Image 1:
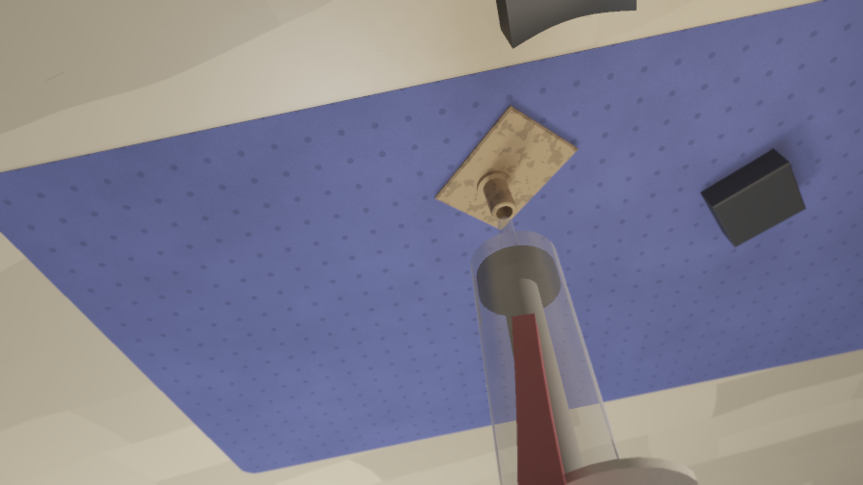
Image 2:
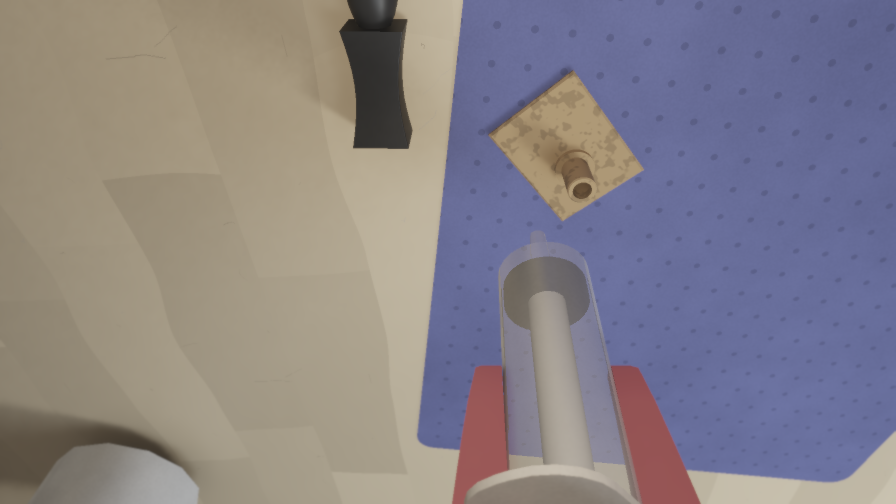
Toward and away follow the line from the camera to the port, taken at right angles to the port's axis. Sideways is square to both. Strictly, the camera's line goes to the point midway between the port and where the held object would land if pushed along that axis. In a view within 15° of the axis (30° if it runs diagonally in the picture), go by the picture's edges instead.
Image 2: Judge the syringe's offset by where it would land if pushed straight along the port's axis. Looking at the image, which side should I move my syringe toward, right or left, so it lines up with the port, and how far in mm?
Right, 16 mm
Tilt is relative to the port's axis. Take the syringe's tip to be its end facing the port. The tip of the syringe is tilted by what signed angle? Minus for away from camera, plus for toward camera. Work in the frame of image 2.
+5°
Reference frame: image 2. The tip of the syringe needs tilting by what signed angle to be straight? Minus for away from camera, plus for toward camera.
-5°
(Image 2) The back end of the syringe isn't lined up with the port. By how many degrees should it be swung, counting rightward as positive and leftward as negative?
+2°
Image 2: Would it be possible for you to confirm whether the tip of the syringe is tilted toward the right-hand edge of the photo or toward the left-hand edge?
It is tilted toward the right-hand edge.
